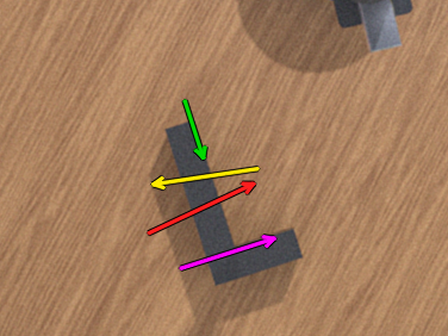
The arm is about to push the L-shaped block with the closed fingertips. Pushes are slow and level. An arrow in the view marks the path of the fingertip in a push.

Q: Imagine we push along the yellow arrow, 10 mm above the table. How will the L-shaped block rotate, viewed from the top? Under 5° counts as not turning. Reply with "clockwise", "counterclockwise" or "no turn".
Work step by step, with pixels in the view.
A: The push goes from [257, 168] to [153, 184].
In the view, it goes mostly left.
The center of mass is at [222, 215].
The push's line passes above the center of mass.
Pushing left, above the center of mass, turns it counterclockwise.
Answer: counterclockwise
